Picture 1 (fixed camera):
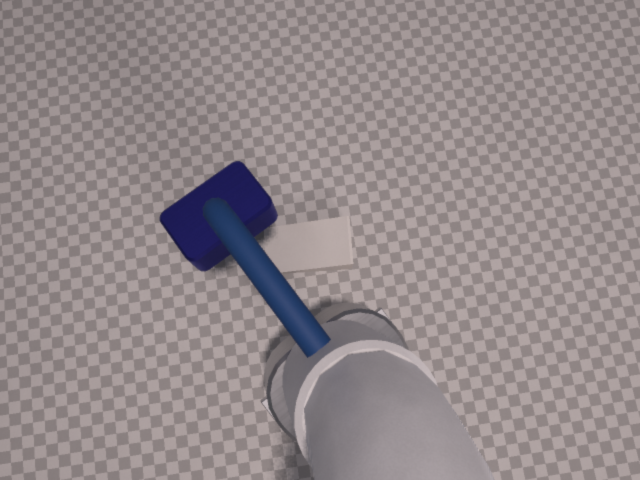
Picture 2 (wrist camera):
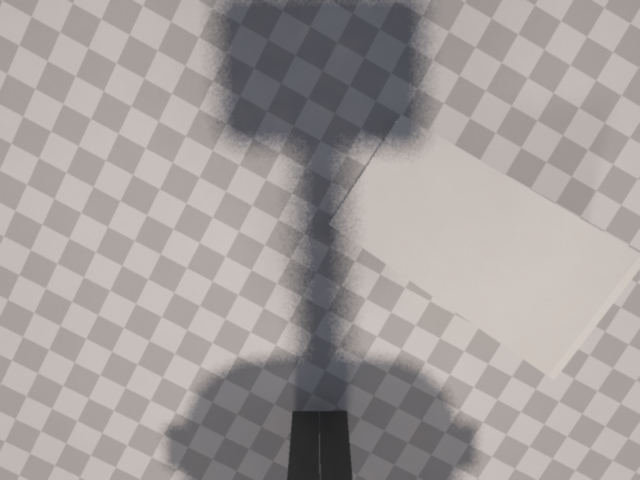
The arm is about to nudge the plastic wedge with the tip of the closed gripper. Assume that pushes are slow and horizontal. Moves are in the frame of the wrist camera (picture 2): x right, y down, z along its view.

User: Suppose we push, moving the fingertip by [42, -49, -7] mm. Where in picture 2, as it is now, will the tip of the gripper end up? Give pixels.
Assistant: [465, 272]

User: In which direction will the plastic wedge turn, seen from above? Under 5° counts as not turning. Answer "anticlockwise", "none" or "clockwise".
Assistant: none
